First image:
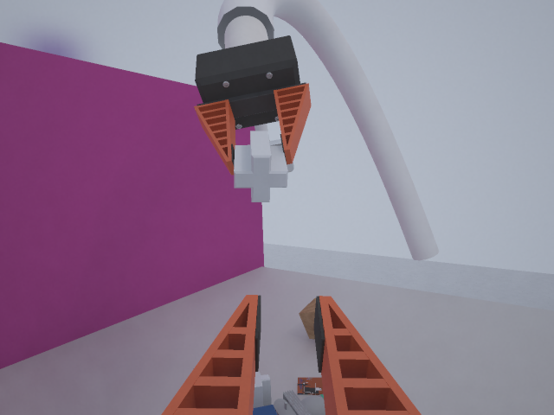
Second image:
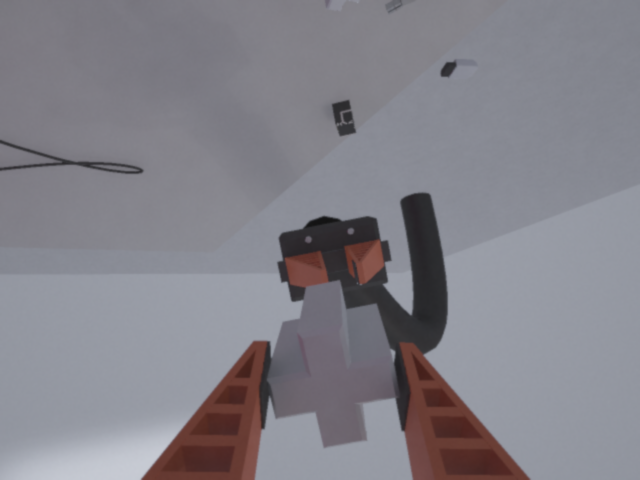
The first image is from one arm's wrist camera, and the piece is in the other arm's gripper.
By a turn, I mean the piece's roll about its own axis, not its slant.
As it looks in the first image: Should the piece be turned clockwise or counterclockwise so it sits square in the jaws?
Counterclockwise
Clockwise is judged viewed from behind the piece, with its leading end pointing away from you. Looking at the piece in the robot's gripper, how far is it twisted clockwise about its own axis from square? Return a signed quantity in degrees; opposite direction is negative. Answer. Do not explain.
-13
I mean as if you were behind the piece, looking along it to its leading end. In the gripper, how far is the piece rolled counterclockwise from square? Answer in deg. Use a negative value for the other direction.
+13
